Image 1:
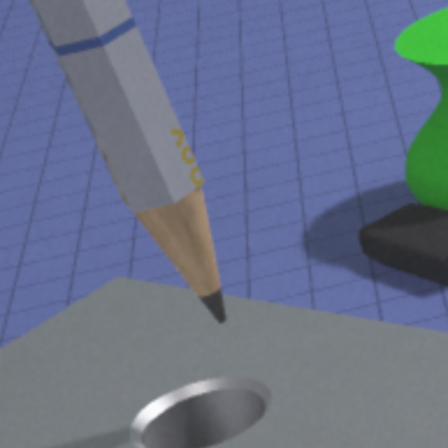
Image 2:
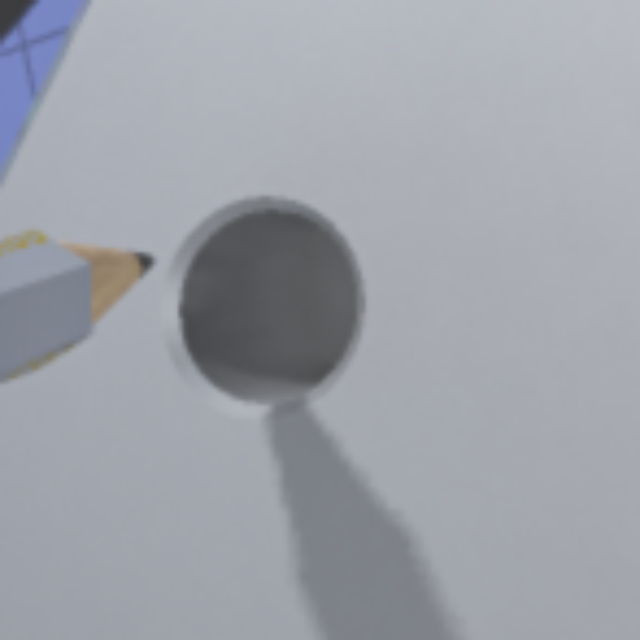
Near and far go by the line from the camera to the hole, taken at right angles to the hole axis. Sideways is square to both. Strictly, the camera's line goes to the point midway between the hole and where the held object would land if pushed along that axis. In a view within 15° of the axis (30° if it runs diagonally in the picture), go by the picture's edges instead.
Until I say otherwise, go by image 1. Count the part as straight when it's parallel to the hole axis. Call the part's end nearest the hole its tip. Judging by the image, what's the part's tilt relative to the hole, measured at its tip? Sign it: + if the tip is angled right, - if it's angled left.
5°
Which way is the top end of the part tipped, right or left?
It's tipped left.
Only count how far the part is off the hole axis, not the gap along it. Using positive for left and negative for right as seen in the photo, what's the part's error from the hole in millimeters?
-5.7 mm
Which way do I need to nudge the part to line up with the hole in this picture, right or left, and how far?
Left, 5.7 mm
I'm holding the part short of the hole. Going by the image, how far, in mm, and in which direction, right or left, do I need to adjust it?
5.7 mm, left
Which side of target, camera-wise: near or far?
Far.
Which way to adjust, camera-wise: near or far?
Near.
